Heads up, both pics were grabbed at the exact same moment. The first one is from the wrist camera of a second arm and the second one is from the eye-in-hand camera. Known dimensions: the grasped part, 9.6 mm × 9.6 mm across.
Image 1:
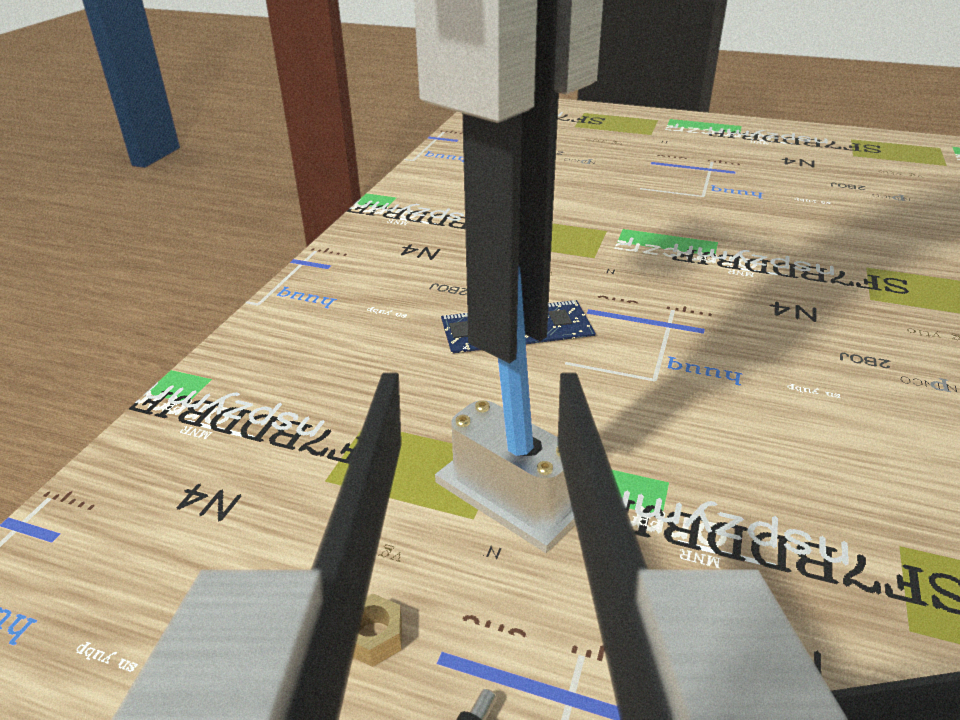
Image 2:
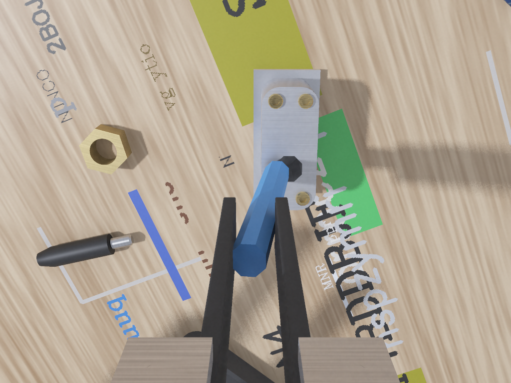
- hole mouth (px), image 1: (527,445)
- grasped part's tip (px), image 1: (520,445)
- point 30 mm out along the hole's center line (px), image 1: (529,384)
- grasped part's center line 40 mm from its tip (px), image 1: (513,368)
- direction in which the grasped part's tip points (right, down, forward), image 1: [0.10, 0.73, 0.68]
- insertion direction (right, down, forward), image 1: [0.01, 0.80, 0.60]
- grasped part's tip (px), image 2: (277,172)
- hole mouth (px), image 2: (288,169)
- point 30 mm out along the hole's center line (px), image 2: (293,192)
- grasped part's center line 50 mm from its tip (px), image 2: (262,217)
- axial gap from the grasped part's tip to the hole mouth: 4 mm
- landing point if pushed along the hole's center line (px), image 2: (276,169)
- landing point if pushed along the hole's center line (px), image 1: (519,453)

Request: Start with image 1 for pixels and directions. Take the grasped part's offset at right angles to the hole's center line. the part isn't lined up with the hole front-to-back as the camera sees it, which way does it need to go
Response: back, away from the camera

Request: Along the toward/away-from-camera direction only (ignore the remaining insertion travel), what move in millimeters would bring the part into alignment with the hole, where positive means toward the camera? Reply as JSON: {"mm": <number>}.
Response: {"mm": -4}

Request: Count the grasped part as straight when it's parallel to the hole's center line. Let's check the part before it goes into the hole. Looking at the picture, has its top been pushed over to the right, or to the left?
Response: Left

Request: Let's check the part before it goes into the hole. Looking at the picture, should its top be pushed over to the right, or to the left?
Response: Right

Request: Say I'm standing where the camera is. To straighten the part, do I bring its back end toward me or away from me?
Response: Away

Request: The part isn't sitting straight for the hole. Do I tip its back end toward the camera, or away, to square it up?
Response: Away
